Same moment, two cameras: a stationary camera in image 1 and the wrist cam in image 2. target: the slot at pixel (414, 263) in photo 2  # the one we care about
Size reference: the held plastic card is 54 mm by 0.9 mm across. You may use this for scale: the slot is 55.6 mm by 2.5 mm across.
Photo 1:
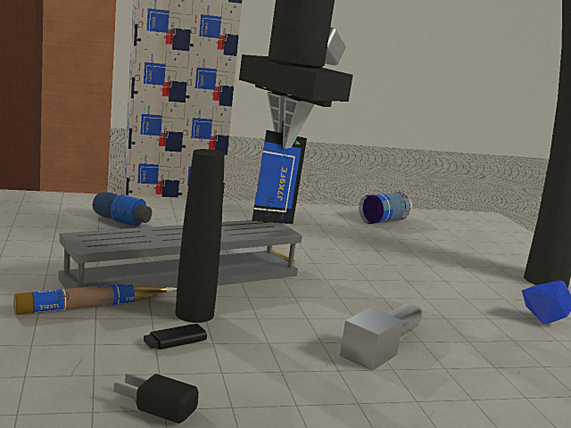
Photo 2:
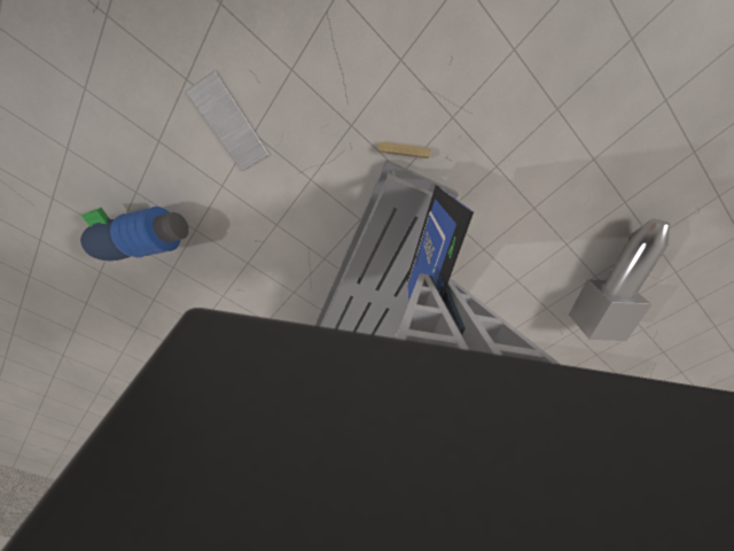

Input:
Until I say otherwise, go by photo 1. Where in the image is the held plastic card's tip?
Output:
[272, 222]
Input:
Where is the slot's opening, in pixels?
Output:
[256, 232]
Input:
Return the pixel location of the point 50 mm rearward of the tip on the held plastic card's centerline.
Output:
[281, 171]
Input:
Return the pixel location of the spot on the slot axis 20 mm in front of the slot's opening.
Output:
[258, 212]
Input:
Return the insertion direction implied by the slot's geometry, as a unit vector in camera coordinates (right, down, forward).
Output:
[-0.12, 0.95, 0.28]
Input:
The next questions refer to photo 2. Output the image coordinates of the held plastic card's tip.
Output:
[421, 233]
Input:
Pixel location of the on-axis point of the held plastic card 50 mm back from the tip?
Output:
[429, 262]
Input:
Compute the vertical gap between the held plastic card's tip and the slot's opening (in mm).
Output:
6 mm
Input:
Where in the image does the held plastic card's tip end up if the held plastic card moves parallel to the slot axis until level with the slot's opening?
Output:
[419, 228]
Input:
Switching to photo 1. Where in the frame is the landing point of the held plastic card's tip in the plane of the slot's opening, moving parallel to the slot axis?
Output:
[272, 228]
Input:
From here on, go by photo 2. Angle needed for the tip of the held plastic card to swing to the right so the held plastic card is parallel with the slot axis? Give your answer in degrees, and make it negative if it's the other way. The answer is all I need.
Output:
-1.1
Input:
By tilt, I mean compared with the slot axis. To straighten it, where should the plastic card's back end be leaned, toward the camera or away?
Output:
It should be leaned away from the camera.
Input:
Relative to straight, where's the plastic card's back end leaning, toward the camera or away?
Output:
It's leaning toward the camera.
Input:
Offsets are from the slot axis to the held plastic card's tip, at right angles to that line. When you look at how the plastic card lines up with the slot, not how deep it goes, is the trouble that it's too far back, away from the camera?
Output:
No
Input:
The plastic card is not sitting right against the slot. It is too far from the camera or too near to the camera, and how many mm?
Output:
Too near to the camera, by 22 mm.
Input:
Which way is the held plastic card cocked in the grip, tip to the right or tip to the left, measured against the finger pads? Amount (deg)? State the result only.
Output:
right, 8.7°
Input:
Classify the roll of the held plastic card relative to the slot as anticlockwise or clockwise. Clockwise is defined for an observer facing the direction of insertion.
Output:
anticlockwise
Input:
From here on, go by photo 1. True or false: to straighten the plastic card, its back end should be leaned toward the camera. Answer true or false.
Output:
true
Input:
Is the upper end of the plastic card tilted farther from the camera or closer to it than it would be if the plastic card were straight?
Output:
farther
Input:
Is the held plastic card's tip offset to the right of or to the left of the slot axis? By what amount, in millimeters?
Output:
right, 14 mm
